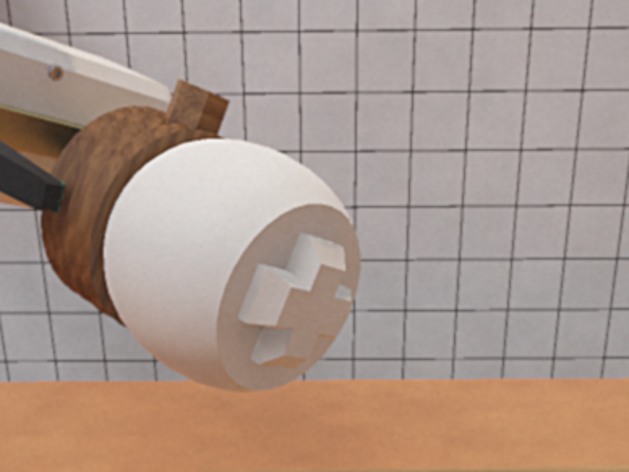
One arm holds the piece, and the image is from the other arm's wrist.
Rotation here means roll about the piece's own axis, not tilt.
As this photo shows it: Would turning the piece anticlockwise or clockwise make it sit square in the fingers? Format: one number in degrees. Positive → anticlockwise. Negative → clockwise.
5
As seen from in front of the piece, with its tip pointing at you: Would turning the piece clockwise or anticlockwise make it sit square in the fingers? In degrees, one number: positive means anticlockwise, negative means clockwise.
5
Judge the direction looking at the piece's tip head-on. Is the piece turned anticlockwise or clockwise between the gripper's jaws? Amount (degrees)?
5° clockwise
